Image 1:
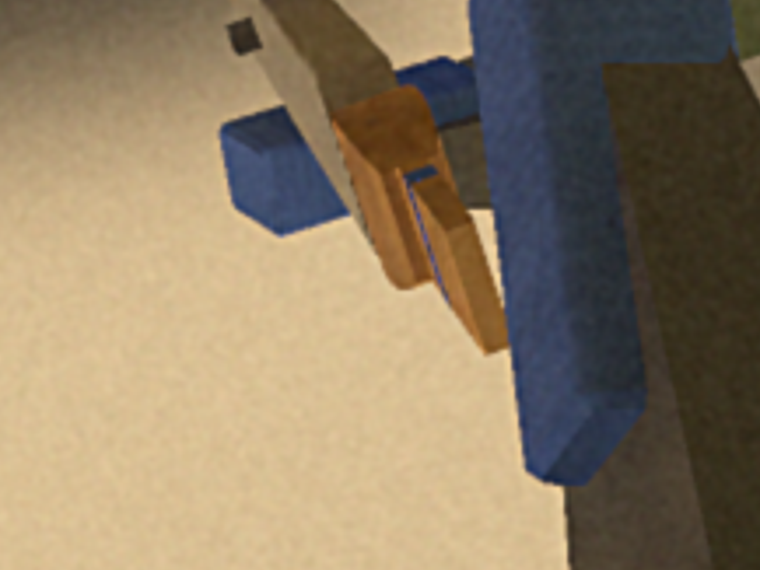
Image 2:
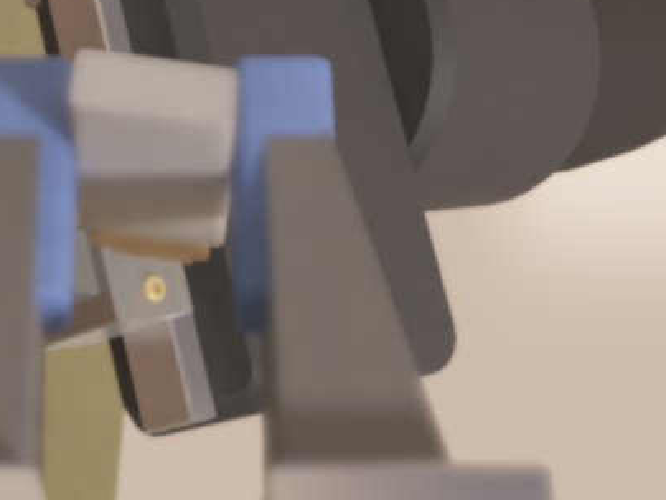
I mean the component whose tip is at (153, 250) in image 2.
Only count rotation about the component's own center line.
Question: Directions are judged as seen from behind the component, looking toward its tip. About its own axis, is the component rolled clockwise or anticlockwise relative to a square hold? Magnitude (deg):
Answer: Clockwise, 8.2°
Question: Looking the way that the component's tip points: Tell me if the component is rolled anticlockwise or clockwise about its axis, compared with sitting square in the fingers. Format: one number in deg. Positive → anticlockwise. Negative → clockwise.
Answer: -8.2
